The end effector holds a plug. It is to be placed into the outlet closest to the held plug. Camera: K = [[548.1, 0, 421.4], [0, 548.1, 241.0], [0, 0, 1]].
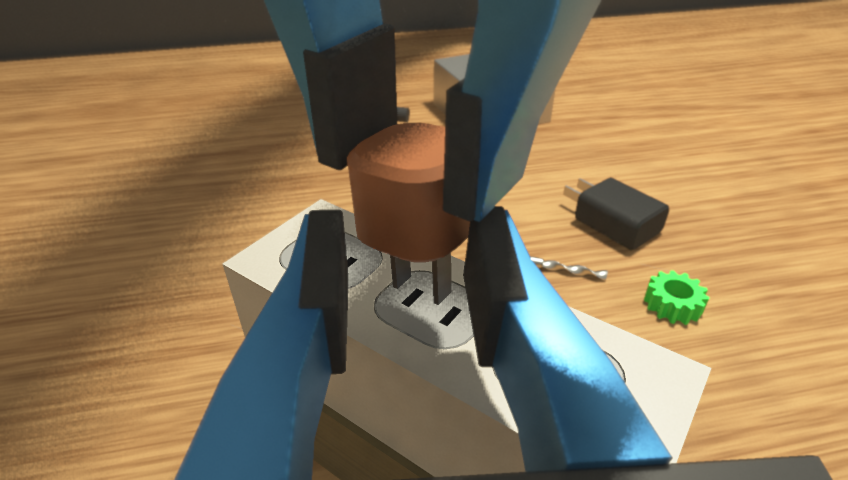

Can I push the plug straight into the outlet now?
Not yet. Swing the plug's rear end 2.0° right and 4.9° toward the camera, pivoting on its lower end. Shift the plug 2.5 mm right and 4.1 mm away from the camera. Then guide it straight in.

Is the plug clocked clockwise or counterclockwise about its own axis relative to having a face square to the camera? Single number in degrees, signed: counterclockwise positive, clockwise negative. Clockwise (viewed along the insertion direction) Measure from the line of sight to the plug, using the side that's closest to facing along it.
-36.0

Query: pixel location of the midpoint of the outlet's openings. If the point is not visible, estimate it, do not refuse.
(431, 306)

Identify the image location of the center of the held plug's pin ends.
(422, 290)

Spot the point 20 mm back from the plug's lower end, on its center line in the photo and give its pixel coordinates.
(418, 225)

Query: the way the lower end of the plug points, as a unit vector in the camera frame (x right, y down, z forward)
[0.04, 0.84, 0.55]

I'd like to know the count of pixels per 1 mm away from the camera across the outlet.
2.6

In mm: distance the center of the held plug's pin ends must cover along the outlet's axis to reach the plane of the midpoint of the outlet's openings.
9.9 mm

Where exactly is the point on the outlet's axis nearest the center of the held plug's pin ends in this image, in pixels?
(431, 280)

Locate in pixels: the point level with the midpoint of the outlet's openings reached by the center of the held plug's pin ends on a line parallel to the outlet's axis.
(422, 317)

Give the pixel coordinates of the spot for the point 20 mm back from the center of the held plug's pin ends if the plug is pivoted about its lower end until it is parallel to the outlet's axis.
(421, 229)
